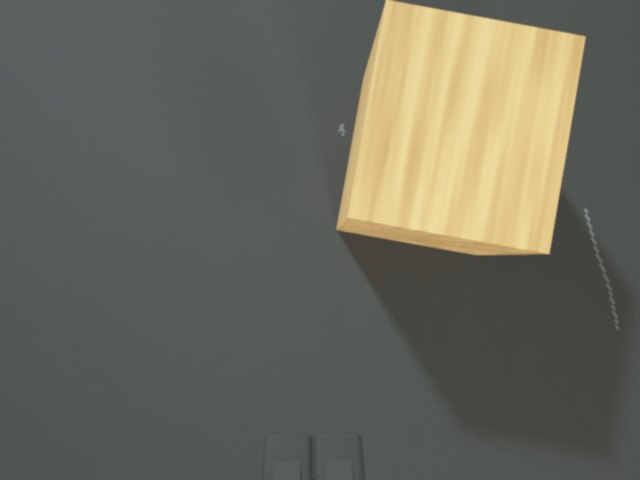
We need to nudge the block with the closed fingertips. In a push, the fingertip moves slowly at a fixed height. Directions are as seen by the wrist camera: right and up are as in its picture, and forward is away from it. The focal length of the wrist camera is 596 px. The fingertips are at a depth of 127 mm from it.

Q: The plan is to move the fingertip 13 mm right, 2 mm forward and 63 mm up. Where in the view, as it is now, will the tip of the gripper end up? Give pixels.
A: [372, 156]

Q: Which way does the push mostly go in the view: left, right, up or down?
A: up

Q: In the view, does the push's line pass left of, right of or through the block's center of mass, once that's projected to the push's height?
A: Left of it

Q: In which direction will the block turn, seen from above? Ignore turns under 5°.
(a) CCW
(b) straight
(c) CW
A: c
